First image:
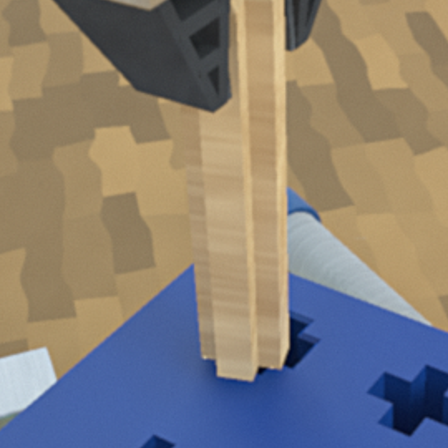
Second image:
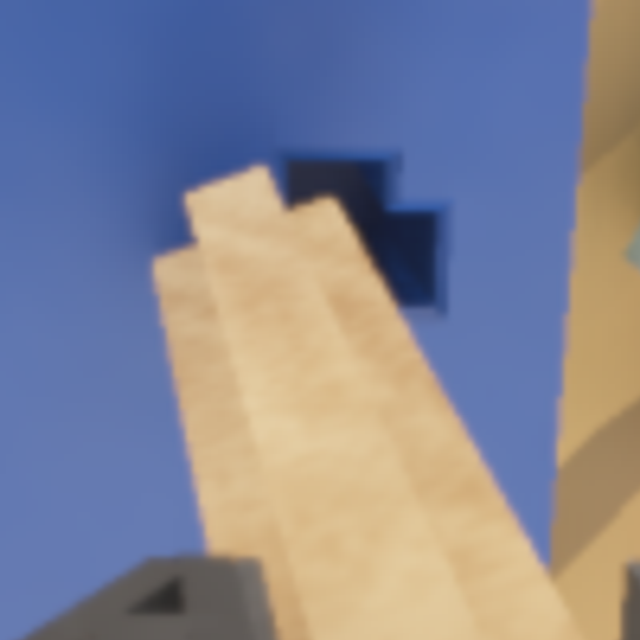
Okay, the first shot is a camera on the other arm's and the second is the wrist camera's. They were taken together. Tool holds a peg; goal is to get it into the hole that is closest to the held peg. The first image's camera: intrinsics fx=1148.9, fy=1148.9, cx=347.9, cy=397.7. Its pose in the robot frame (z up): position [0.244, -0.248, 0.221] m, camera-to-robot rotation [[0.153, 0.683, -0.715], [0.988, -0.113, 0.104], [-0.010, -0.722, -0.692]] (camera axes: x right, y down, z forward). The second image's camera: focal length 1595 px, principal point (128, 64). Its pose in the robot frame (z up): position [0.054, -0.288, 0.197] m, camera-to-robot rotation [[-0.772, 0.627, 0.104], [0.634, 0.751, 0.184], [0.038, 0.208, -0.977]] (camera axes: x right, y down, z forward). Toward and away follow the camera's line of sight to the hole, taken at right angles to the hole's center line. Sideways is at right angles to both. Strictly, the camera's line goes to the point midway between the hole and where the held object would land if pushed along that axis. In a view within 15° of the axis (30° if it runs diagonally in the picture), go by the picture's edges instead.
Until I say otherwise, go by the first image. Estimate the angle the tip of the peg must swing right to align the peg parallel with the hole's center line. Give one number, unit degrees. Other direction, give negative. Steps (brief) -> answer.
Tip at (245, 355)
50 mm back along its center line: (235, 137)
If it were straight, that would be at (224, 137)
The difference has a component of 10.2 px right
At about 5.87 px/mm, that's 10.2 / 5.87 = 1.7 mm
Its tail end leans asin(1.7 / 50) = 2° that way, so its tip points left
Final answer: 2
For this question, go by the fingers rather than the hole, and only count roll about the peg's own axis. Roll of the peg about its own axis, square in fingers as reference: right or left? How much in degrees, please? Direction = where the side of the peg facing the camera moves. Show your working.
Across its tip, its midline runs from (212, 350) to (279, 360)
Square in the fingers, that would run from (217, 343) to (274, 368)
So it's rolled about 21° right
Final answer: right, 21 degrees
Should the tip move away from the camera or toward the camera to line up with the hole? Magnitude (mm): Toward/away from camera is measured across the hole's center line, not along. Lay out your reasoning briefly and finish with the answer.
The first image: tip at (245, 355), hole at (266, 338)
The second image: tip at (253, 260), hole at (334, 262)
Let g be the gap along the axis, d the offset away from the first image's camera, and s the offset to the right in the first image
s ≈ -4.6 mm
In the first image it looks -3.2 mm out along the axis: 0.76 g + 0.65 d + 0.01 s = -3.2
In the second image it looks -6.2 mm across the axis (right is positive): 0.98 d + 0.18 s = -6.2
Solving: g = 0.5 mm, d = -5.5 mm
Final answer: away, 5.5 mm
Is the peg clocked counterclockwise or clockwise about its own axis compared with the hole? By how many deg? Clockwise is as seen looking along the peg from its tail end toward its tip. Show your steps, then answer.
Across its tip, its midline runs from (212, 350) to (279, 360)
Matched to the hole, that would run from (217, 343) to (274, 368)
So it's rolled about 21° counterclockwise
Final answer: counterclockwise, 21 degrees
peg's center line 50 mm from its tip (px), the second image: (373, 584)
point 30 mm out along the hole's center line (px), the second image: (407, 409)
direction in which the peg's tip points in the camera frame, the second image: [-0.06, -0.24, 0.97]
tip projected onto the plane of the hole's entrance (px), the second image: (252, 259)
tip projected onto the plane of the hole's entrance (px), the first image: (245, 357)
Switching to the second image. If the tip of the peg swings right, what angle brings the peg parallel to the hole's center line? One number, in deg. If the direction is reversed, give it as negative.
0
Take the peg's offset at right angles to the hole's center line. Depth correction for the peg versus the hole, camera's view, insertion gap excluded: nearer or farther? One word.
farther
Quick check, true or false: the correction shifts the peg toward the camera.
False
